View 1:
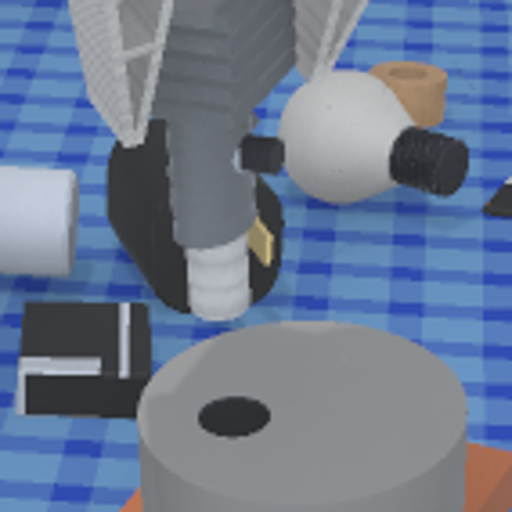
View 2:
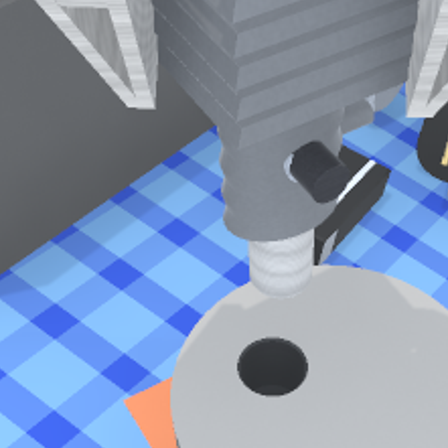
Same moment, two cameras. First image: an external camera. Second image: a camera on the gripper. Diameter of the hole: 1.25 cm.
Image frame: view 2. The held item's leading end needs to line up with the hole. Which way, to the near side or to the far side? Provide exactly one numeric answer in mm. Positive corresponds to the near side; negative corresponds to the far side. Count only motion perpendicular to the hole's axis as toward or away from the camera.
6

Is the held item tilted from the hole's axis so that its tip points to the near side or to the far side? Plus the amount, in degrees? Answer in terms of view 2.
2° to the near side
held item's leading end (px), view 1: (220, 305)
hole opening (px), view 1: (234, 416)
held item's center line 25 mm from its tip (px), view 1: (212, 180)
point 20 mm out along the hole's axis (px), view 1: (231, 323)
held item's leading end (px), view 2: (280, 275)
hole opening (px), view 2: (272, 366)
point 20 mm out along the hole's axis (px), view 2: (273, 302)
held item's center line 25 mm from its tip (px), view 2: (281, 166)
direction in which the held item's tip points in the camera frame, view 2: [-0.03, 0.59, 0.81]
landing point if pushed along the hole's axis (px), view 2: (279, 341)
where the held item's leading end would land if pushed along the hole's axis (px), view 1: (223, 400)

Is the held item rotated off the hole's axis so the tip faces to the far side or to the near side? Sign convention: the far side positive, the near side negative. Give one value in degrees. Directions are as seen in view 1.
-2

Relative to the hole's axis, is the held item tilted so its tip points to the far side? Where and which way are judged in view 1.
no
